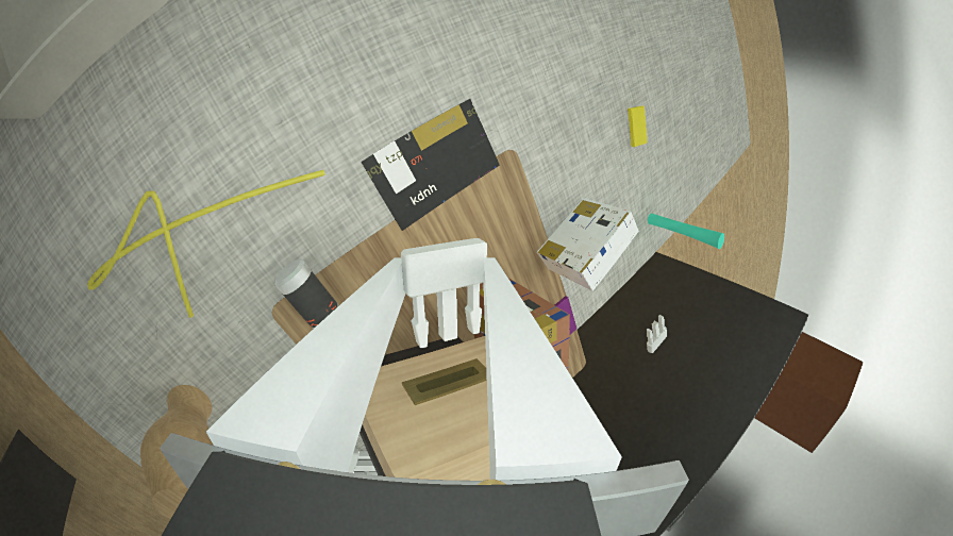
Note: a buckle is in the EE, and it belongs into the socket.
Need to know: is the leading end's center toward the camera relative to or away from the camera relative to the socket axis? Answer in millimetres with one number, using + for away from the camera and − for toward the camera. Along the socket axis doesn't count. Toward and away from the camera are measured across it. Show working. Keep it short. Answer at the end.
Leading end at (448, 336), socket at (448, 379)
Gap along the axis ≈ 28.7 mm
Pushed straight in, it lands at (450, 381)
Its miss has a component of 2.6 px toward the camera
Scale that way ≈ 1.16 px/mm
Offset = 2.6 / 1.16 = 2.2 mm
Answer: -2.2
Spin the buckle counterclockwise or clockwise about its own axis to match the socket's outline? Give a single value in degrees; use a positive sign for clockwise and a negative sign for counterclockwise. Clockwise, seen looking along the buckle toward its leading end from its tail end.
-3
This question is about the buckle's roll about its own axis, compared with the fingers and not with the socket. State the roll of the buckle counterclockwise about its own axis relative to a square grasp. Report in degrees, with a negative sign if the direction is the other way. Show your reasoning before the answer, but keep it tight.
Across its leading end, its midline runs from (418, 344) to (476, 329)
Square in the fingers, that would run from (416, 336) to (480, 337)
So it's rolled about 27° counterclockwise
Answer: 27
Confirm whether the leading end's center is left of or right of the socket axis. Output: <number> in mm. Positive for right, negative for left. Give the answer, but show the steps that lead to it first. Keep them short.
Leading end at (448, 336), socket at (448, 379)
Gap along the axis ≈ 28.7 mm
Pushed straight in, it lands at (450, 381)
Its miss has a component of 2.1 px right
Scale that way ≈ 1.87 px/mm
Offset = 2.1 / 1.87 = 1.1 mm
Answer: 1.1
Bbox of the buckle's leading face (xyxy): [415, 326, 479, 348]
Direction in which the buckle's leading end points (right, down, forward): [0.00, 0.93, 0.37]
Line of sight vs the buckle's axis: 58°
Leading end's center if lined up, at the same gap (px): (445, 334)
